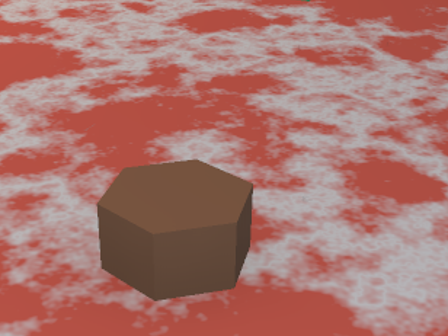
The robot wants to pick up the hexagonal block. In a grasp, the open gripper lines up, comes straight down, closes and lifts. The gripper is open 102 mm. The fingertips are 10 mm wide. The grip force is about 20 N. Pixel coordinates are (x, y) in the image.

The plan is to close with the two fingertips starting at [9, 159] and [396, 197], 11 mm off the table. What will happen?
A finger catches its edge, and pushes it aside.
